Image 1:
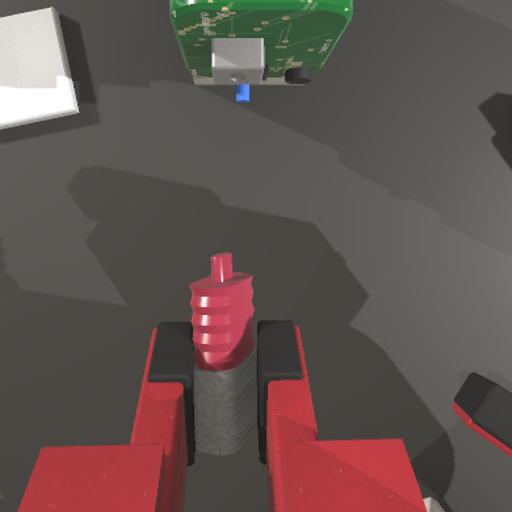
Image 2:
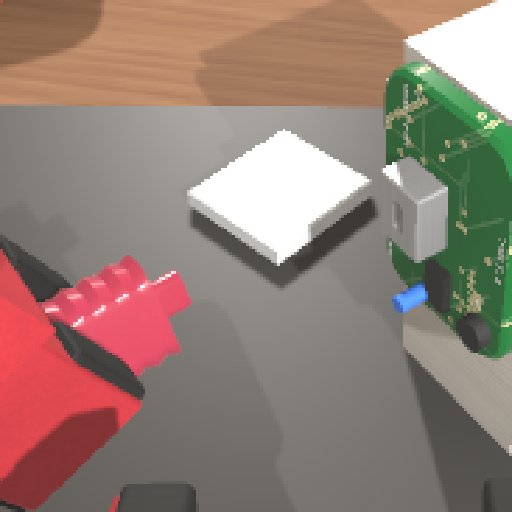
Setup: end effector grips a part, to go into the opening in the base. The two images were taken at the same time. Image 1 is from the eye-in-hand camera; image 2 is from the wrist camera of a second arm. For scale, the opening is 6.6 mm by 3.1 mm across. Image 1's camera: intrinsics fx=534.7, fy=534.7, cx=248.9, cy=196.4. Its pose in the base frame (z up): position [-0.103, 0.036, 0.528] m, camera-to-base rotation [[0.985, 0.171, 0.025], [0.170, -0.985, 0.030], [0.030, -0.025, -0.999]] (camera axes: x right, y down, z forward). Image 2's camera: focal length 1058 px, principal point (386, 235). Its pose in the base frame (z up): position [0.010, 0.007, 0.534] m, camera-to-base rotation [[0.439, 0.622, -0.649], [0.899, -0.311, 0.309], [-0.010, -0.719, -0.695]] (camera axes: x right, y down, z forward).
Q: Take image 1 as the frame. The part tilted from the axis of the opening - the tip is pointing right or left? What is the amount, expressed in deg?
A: left, 2 degrees

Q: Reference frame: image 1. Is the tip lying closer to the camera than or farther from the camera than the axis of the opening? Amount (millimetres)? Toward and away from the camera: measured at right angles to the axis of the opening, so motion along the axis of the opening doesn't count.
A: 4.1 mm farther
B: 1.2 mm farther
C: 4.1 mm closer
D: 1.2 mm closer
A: C

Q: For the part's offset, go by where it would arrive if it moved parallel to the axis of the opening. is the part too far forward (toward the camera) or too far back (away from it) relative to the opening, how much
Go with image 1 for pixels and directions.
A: too far forward, 4.1 mm

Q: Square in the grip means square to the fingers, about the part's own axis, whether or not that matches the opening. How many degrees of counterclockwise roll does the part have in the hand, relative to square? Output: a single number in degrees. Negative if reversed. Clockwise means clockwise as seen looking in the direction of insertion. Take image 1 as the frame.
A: 23

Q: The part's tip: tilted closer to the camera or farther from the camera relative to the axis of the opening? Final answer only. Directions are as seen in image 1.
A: closer

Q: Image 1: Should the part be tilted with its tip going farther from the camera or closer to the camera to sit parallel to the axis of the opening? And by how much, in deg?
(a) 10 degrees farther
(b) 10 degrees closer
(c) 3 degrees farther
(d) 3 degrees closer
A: c

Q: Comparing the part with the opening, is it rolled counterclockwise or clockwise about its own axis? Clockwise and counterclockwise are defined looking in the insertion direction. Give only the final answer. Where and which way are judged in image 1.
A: counterclockwise

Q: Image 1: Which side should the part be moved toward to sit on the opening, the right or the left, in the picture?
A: right

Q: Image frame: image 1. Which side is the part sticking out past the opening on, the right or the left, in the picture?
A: left
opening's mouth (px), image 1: (237, 77)
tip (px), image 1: (221, 254)
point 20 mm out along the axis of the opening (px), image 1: (238, 169)
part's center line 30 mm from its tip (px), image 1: (227, 397)
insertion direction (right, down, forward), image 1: [-0.01, -1.00, 0.02]
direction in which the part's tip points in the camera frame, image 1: [-0.04, -1.00, -0.03]
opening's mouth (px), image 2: (397, 217)
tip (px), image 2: (182, 287)
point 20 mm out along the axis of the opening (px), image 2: (297, 268)
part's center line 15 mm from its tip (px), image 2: (94, 337)
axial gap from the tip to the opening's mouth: 38.1 mm
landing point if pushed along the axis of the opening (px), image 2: (384, 187)
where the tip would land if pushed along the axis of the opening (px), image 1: (219, 72)
